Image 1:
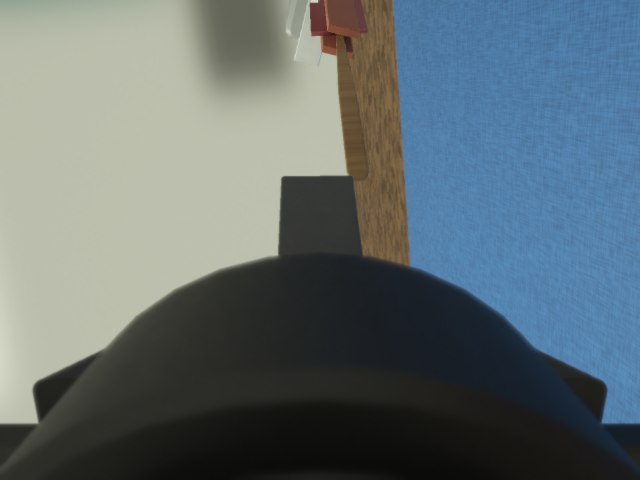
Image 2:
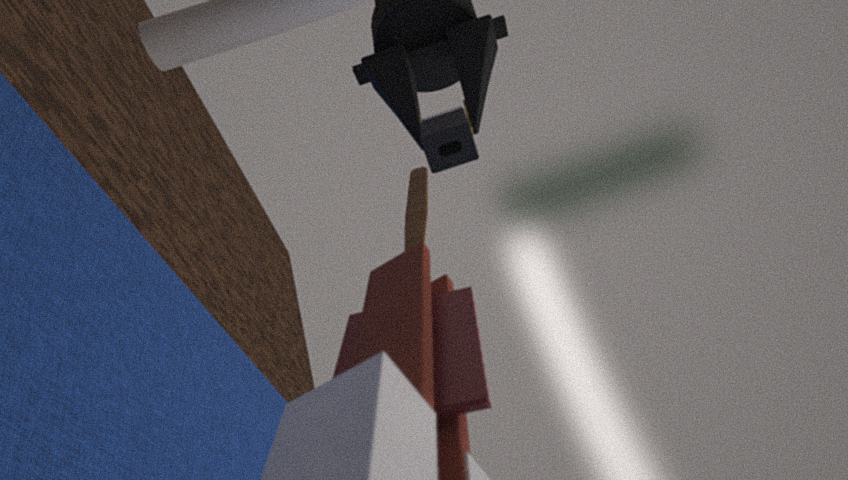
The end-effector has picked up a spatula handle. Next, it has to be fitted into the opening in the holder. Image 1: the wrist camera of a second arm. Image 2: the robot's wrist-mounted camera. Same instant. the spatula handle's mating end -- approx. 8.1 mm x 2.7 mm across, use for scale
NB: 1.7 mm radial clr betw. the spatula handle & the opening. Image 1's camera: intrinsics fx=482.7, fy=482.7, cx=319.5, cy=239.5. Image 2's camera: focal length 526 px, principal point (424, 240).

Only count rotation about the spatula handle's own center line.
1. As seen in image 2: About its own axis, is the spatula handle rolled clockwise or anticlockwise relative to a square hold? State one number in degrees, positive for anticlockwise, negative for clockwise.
-18
